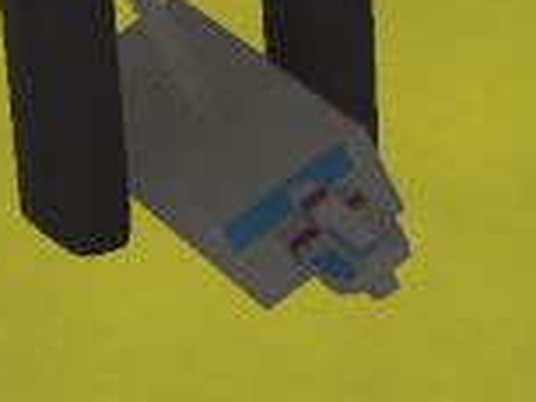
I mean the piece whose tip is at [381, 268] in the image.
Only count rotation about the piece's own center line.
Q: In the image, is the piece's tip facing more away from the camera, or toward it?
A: Toward

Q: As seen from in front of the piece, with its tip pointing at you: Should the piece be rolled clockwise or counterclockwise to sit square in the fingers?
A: Clockwise

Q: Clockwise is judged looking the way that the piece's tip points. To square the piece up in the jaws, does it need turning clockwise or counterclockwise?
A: Counterclockwise
